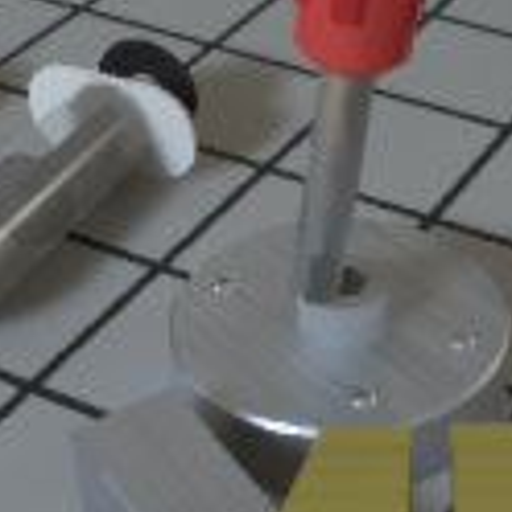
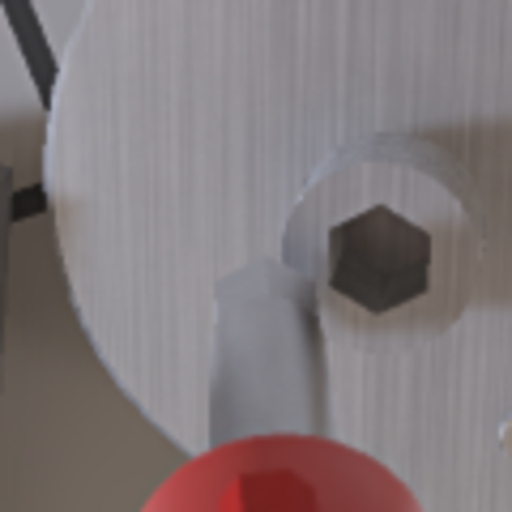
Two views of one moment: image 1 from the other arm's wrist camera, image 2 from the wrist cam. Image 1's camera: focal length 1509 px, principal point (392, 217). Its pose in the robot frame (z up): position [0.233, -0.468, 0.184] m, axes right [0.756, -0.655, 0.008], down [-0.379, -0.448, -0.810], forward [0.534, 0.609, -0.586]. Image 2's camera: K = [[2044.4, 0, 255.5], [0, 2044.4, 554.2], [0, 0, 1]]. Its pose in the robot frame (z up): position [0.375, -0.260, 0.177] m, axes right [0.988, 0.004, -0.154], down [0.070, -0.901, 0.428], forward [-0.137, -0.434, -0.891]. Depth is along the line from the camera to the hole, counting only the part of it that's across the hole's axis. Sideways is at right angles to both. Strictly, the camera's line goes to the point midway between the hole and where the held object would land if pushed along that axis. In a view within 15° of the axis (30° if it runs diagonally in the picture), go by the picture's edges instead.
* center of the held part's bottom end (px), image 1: (314, 292)
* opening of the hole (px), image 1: (342, 281)
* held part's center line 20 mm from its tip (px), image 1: (330, 189)
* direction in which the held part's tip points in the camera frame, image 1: [-0.15, 0.85, 0.50]
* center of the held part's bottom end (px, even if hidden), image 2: (265, 305)
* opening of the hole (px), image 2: (379, 260)
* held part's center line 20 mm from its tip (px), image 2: (271, 405)
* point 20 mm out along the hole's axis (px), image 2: (350, 346)
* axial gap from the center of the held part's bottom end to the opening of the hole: 3.7 mm
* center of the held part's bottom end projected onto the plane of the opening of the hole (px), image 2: (272, 290)
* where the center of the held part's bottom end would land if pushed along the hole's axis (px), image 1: (315, 309)

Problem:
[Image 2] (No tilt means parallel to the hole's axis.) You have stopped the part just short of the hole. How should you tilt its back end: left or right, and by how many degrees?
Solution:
Left, 10°

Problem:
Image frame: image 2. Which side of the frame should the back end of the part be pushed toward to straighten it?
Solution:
Left

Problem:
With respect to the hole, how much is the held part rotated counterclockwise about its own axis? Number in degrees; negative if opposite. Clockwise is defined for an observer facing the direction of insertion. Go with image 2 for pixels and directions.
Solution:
0

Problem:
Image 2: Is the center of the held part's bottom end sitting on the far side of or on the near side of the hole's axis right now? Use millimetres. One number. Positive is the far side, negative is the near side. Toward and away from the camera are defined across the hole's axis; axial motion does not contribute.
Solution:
+5.6

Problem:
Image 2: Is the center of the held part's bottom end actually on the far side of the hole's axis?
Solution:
yes
